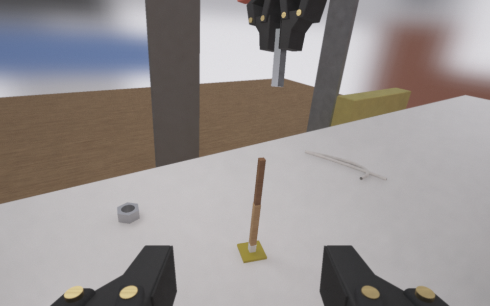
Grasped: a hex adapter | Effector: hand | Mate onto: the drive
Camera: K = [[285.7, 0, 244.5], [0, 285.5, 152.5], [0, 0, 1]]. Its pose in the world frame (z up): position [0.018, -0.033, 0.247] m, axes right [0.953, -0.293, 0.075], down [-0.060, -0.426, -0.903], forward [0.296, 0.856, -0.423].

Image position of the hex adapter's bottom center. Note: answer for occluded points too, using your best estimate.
(277, 86)
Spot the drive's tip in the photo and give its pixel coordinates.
(262, 159)
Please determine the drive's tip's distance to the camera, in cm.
28.5 cm
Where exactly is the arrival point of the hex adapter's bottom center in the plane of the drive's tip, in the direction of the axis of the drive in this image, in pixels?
(268, 154)
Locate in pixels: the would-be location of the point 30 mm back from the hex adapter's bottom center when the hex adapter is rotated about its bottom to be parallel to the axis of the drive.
(281, 52)
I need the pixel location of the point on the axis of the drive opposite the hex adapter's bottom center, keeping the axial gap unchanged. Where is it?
(269, 88)
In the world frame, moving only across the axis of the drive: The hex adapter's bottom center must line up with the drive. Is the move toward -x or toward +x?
-x
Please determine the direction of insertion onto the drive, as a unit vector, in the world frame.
[0.00, 0.00, -1.00]
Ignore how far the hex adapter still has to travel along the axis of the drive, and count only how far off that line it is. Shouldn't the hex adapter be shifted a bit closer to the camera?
Yes
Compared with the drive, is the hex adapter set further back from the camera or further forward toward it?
Further back
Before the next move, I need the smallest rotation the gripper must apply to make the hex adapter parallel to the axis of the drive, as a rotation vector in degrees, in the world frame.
[11, -3, 0]
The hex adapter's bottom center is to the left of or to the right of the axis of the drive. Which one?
Right
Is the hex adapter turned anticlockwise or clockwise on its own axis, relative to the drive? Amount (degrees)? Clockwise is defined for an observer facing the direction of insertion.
Unclear from this view: somewhere between 6 degrees clockwise and 30 degrees anticlockwise. A closer look or another angle would help.
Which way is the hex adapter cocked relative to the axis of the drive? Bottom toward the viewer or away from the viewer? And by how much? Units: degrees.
Toward, 11 degrees
